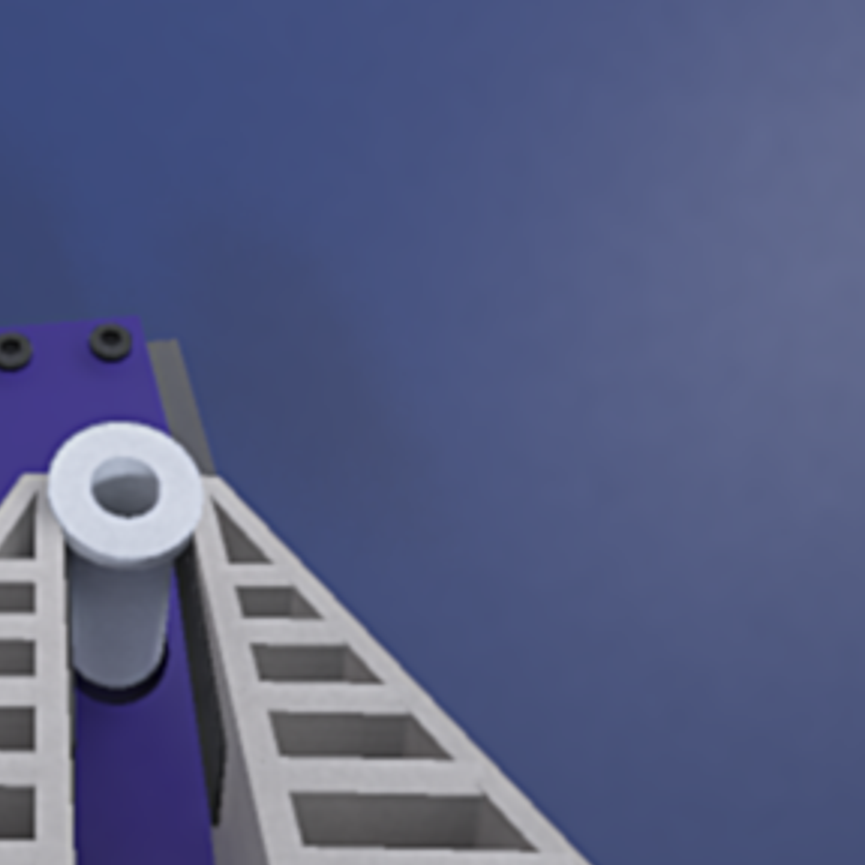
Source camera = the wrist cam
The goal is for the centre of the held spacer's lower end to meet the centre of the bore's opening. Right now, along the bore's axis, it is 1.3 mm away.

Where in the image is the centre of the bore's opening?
(113, 646)
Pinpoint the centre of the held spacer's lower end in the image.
(112, 635)
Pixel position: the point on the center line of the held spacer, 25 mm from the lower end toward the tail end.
(123, 506)
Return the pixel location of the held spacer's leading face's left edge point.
(63, 627)
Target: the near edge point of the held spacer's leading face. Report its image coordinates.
(108, 685)
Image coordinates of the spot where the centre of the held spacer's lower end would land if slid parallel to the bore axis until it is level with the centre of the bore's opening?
(112, 640)
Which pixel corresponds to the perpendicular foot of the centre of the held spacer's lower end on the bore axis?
(113, 641)
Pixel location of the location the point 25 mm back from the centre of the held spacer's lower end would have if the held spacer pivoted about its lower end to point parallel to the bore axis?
(124, 514)
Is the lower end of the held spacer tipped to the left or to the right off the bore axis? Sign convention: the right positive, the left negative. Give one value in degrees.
0.3
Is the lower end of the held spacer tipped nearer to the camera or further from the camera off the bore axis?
Nearer
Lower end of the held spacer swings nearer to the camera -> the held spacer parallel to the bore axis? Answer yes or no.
No
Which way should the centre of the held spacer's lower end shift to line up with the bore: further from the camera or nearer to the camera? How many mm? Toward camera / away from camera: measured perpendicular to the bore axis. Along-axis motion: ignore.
Nearer, 1 mm
